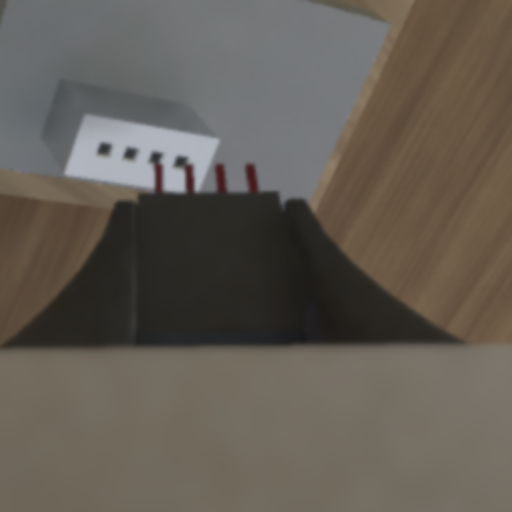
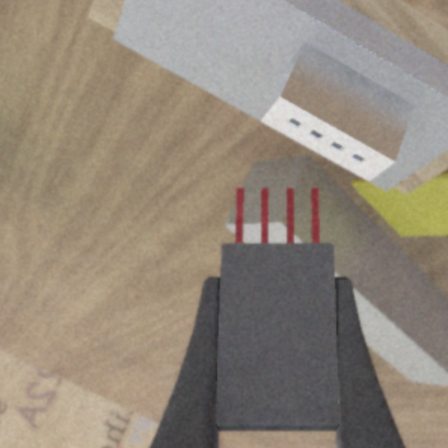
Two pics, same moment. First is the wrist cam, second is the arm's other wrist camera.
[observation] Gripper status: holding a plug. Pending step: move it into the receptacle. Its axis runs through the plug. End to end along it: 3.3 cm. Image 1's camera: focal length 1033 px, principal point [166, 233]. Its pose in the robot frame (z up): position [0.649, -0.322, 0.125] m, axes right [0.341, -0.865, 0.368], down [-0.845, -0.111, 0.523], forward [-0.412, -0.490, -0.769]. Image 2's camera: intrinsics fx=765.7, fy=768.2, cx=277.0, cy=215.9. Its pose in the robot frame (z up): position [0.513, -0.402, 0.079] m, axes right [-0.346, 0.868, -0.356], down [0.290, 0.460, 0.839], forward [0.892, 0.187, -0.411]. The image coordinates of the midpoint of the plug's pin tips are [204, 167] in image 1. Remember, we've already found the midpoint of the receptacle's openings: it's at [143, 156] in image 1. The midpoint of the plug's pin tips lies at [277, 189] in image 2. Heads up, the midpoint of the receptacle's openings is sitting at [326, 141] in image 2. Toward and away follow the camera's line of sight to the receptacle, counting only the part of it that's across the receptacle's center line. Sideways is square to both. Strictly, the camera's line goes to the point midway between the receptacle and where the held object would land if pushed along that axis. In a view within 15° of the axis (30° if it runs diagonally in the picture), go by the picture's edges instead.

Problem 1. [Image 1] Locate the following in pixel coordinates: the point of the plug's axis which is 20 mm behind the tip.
[213, 266]
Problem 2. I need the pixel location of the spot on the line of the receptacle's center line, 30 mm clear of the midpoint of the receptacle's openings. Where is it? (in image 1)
[250, 297]
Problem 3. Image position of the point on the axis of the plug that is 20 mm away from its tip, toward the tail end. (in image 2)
[277, 326]
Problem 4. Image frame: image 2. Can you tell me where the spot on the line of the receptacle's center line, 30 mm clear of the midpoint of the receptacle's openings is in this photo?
[248, 331]
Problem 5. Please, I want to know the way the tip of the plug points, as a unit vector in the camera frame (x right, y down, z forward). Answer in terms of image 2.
[0.00, -0.91, 0.42]
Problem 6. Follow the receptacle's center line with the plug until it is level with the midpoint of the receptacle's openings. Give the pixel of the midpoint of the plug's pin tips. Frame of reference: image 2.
[298, 140]
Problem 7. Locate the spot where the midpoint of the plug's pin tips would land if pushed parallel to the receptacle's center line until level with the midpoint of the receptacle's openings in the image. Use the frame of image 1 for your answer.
[176, 134]
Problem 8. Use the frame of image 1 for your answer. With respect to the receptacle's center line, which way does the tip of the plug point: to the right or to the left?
right
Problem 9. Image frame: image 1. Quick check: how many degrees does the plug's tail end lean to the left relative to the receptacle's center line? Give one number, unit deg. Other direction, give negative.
+17
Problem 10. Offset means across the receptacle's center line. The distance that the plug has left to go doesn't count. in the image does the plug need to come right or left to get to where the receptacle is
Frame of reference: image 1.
left
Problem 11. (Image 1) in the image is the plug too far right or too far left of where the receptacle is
too far right
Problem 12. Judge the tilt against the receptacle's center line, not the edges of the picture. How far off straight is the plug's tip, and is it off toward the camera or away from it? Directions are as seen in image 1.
13°, away from the camera
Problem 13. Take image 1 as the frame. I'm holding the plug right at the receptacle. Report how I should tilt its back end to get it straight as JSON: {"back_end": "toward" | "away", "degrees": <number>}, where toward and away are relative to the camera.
{"back_end": "away", "degrees": 13}
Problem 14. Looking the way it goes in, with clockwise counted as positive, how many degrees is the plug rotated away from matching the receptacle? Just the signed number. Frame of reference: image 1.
-21
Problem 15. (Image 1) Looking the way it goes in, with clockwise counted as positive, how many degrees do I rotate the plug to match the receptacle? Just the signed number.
+21
